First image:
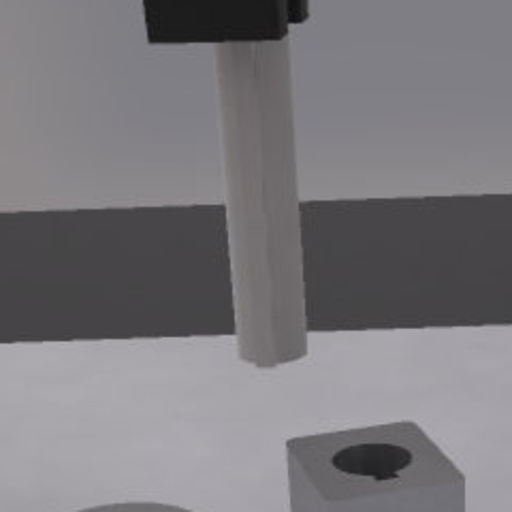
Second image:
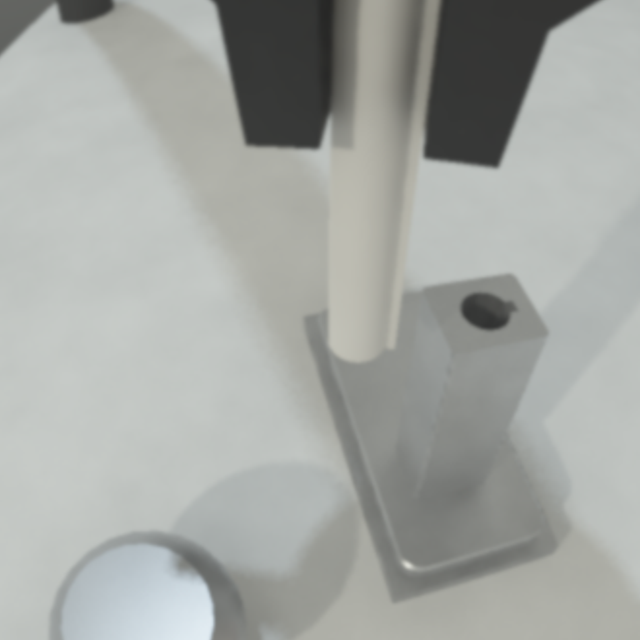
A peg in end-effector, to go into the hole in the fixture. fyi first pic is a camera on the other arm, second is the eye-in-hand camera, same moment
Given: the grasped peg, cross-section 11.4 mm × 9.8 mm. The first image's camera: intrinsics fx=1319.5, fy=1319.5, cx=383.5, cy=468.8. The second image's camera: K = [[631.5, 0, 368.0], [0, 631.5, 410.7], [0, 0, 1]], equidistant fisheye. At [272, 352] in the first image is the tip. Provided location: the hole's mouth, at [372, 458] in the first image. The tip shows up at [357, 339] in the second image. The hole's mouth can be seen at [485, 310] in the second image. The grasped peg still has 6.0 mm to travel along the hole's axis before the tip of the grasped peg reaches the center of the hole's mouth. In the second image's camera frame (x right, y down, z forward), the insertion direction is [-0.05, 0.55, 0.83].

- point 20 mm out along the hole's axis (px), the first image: [365, 305]
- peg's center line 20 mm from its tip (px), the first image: [262, 212]
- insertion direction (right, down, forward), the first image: [0.03, 0.91, 0.41]
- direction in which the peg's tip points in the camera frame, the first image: [0.03, 0.91, 0.41]
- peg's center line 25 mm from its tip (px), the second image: [363, 226]
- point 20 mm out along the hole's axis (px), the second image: [507, 233]
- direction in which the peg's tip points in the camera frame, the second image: [-0.05, 0.55, 0.83]
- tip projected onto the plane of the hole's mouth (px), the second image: [355, 361]
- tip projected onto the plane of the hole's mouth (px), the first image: [275, 392]
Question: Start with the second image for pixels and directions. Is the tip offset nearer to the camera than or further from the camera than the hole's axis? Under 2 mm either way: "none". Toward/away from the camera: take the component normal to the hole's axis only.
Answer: nearer
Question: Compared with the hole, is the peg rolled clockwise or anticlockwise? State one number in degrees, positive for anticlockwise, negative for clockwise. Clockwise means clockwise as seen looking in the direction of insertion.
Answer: -22
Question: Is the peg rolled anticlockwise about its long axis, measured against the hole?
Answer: no
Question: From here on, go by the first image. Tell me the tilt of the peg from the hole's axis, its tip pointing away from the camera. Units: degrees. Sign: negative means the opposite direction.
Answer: 0
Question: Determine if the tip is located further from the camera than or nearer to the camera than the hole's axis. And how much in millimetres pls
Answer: further, 26 mm
